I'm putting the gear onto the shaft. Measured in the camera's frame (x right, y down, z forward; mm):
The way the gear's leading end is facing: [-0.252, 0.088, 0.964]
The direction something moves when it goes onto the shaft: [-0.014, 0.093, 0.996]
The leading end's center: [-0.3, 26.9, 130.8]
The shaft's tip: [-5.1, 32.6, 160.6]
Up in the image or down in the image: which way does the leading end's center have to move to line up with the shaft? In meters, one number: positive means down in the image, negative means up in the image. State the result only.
0.0029
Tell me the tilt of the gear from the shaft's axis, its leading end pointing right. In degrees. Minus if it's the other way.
-14
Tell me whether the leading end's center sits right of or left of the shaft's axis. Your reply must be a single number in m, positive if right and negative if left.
0.0044
